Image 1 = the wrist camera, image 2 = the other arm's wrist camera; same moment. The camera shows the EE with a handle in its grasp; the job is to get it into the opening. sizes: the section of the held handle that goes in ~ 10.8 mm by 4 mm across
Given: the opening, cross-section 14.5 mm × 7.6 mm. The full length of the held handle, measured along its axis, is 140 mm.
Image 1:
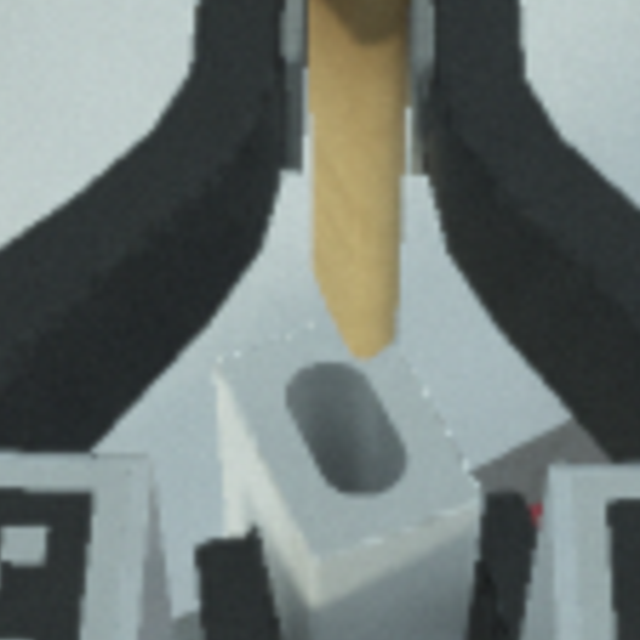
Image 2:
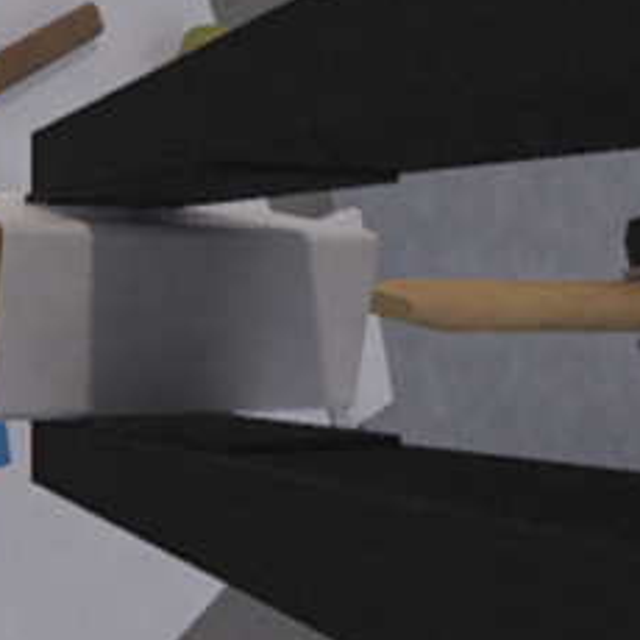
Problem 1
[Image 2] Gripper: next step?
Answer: It's lined up and straight, so slide it straight in.

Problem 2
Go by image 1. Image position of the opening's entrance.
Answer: (345, 427)

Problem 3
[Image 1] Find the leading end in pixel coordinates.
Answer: (353, 328)

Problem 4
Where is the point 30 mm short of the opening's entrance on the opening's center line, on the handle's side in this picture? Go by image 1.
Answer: (348, 198)

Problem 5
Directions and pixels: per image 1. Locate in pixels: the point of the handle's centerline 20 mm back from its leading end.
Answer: (356, 163)

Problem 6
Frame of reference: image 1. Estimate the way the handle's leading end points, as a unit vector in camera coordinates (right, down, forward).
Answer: [-0.01, 0.71, 0.70]

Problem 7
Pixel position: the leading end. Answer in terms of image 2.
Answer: (386, 305)

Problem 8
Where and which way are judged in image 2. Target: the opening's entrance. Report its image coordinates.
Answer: (279, 298)

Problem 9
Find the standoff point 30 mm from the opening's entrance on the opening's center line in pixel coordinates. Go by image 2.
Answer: (521, 299)

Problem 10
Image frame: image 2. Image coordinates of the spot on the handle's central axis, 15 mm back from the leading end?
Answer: (503, 305)

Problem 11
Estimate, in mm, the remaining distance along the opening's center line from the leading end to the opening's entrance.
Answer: 13.2 mm

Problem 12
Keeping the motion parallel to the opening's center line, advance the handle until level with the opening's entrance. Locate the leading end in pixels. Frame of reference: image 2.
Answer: (275, 305)

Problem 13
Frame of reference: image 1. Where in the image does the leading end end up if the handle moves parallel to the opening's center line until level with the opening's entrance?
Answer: (351, 421)
